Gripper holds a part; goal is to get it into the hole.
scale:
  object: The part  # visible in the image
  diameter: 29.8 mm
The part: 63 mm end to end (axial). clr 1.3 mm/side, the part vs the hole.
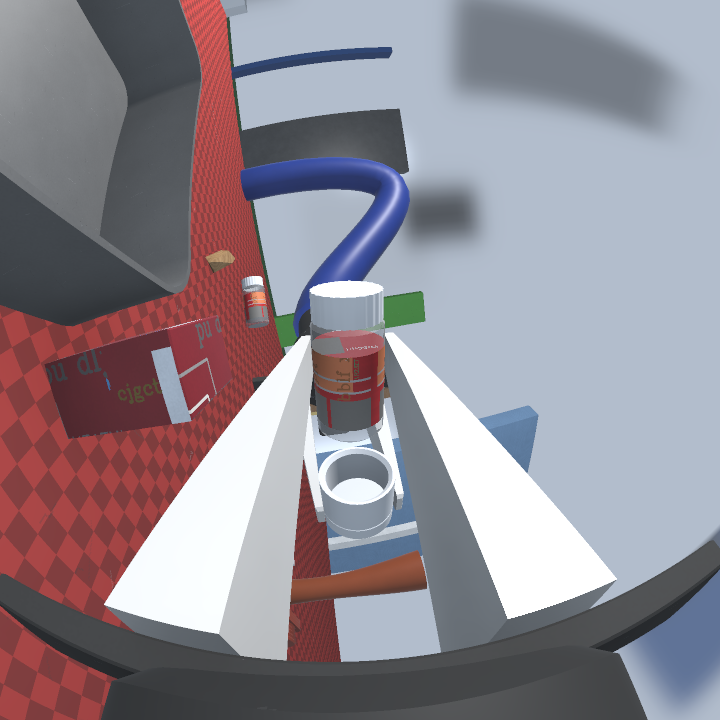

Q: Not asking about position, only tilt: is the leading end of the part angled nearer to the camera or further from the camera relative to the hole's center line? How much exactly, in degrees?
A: 5° nearer
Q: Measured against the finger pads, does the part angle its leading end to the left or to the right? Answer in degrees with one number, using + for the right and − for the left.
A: 0
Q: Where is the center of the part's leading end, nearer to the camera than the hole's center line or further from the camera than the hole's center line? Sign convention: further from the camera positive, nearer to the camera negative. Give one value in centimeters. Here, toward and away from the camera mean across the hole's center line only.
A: 0.44
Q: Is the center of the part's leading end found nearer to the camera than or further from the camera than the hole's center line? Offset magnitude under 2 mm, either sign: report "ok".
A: further
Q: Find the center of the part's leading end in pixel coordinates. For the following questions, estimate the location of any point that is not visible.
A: [350, 424]
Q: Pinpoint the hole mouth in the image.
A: [356, 473]
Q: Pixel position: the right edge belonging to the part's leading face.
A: [378, 423]
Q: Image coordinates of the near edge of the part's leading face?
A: [351, 442]
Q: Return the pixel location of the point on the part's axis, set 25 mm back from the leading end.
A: [349, 377]
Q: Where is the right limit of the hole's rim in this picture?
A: [388, 472]
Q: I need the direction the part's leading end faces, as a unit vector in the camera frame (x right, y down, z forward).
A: [0.01, 0.90, 0.43]
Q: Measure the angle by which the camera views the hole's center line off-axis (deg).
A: 40
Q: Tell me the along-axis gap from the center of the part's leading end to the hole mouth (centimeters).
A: 2.99
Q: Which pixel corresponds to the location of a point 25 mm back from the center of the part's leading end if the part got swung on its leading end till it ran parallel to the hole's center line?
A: [349, 379]
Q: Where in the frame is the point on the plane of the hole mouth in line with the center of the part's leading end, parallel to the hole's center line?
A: [352, 467]
